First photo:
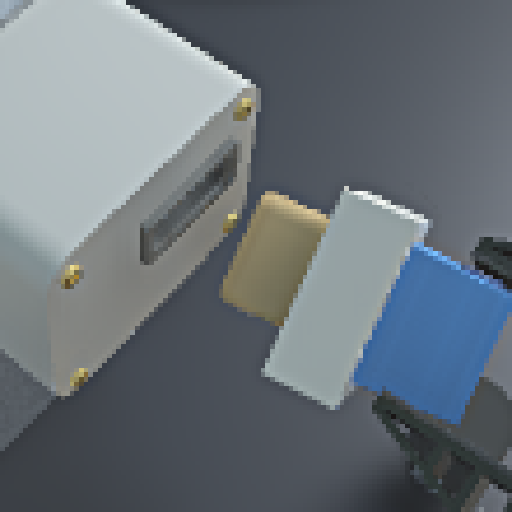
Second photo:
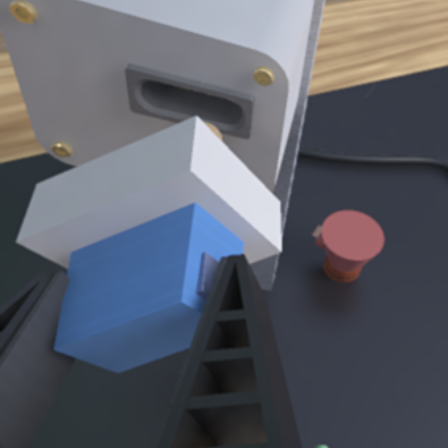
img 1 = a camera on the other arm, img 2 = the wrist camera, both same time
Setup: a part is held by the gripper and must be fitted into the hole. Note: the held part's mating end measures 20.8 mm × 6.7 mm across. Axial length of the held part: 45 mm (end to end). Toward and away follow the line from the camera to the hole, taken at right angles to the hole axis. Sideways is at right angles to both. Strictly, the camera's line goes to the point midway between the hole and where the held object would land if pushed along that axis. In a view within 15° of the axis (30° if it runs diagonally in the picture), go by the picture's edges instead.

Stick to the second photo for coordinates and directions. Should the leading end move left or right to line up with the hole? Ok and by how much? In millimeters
Left, 0.6 mm
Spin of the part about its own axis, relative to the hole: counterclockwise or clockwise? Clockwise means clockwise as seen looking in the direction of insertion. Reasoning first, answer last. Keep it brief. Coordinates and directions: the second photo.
Across its leading end, its midline runs from [164, 135] to [186, 155]
Matched to the hole, that would run from [175, 134] to [176, 156]
So it's rolled about 38° counterclockwise
Final answer: Counterclockwise
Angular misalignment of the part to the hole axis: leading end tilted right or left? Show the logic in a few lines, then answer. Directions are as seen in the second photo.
Leading end at [175, 145]
30 mm back along its center line: [158, 262]
If it were straight, that would be at [120, 259]
The difference has a component of 35.6 px right
At about 6.48 px/mm, that's 35.6 / 6.48 = 5.5 mm
Its back end leans asin(5.5 / 30) = 11° that way, so its leading end points left
Final answer: Left
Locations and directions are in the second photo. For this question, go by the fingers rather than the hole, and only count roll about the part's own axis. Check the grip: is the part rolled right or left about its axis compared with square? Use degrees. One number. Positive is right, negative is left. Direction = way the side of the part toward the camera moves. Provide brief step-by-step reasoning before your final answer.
Across its leading end, its midline runs from [164, 135] to [186, 155]
Square in the fingers, that would run from [168, 134] to [182, 156]
So it's rolled about 14° left
Final answer: -14
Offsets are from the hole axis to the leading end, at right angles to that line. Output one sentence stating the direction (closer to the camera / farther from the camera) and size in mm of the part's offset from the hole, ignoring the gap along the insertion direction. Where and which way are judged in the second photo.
The part is 1.7 mm farther from the camera.
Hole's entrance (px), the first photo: [193, 203]
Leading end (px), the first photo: [243, 244]
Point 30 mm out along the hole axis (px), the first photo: [332, 300]
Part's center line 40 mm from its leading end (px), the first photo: [459, 345]
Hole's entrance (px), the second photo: [191, 106]
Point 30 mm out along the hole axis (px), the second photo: [143, 204]
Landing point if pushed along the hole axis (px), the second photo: [191, 112]
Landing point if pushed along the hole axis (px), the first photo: [193, 209]
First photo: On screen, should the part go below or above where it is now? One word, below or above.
above
